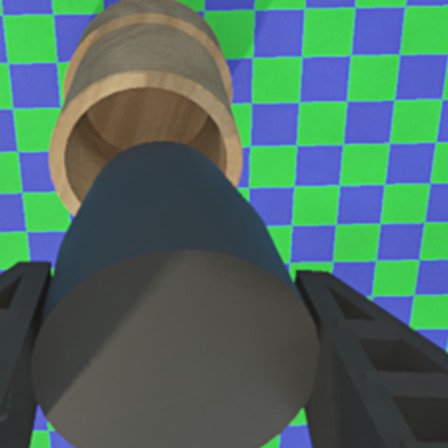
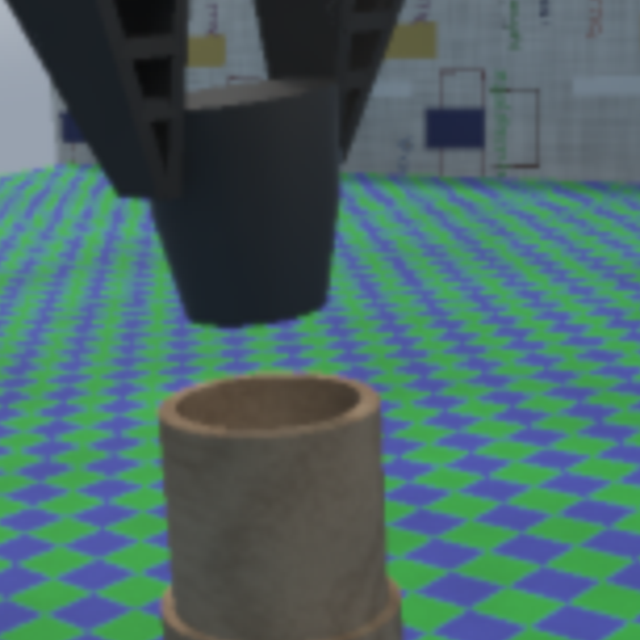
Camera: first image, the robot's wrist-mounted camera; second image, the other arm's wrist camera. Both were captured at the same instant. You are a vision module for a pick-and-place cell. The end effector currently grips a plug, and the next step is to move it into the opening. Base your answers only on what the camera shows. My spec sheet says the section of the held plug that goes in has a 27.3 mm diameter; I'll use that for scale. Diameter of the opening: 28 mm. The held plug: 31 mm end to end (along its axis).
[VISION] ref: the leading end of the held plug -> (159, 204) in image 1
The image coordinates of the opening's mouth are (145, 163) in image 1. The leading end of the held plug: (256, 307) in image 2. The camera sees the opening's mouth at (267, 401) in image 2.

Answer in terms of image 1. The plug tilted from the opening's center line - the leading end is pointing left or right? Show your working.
Leading end at (159, 204)
30 mm back along its center line: (176, 364)
If it were straight, that would be at (161, 361)
The difference has a component of 15.1 px right
At about 9.89 px/mm, that's 15.1 / 9.89 = 1.5 mm
Its back end leans asin(1.5 / 30) = 3° that way, so its leading end points left
Answer: Left

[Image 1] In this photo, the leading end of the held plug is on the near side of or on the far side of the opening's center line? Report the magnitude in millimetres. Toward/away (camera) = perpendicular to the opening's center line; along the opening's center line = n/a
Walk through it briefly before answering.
Image 1: leading end at (159, 204), opening at (145, 163)
Image 2: leading end at (256, 307), opening at (267, 401)
Let g be the gap along the axis, d the offset away from image 1's camera, and s the offset to the right in image 1
s ≈ 2.2 mm
In image 1 it looks 5.9 mm out along the axis: 0.46 g + 0.89 d - 0.02 s = 5.9
In image 2 it looks 13.6 mm out along the axis: 0.96 g + 0.2 d - 0.2 s = 13.6
Solving: g = 14.8 mm, d = -1.0 mm
Answer: 1.0 mm to the near side

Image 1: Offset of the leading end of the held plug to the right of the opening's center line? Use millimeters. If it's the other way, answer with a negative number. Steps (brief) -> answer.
Leading end at (159, 204), opening at (145, 163)
Gap along the axis ≈ 14.9 mm
Pushed straight in, it lands at (159, 158)
Its miss has a component of 13.0 px right
Scale that way ≈ 5.84 px/mm
Offset = 13.0 / 5.84 = 2.2 mm
Answer: +2.2
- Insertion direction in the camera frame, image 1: [-0.01, -0.33, 0.94]
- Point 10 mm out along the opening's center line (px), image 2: (264, 336)
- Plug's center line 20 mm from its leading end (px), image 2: (241, 171)
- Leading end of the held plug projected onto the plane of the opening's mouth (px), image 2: (262, 405)

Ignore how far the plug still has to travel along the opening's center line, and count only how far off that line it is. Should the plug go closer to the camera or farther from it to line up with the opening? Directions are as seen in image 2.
Farther
